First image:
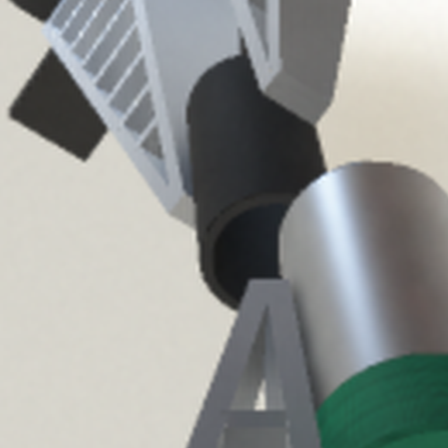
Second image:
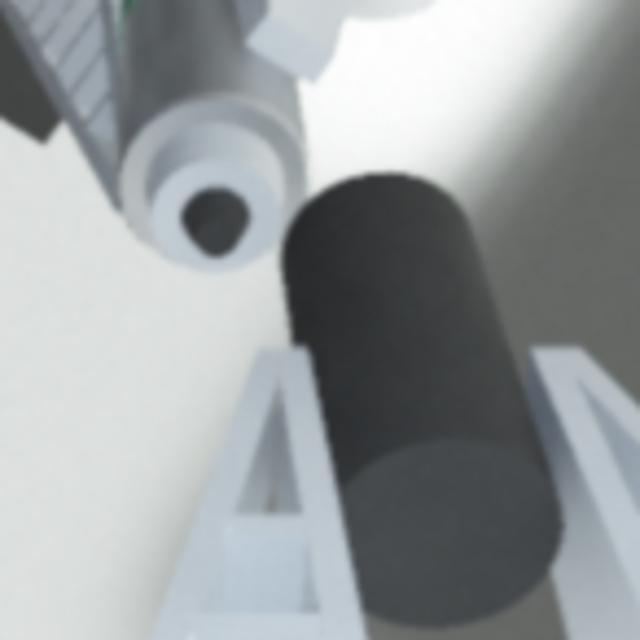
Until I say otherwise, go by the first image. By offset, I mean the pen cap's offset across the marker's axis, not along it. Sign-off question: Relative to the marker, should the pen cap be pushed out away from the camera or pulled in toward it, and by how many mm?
In toward the camera, 10.4 mm
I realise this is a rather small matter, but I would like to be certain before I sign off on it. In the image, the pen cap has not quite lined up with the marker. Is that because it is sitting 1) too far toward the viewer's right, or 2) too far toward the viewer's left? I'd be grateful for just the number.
2
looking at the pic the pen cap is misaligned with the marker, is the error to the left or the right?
to the left
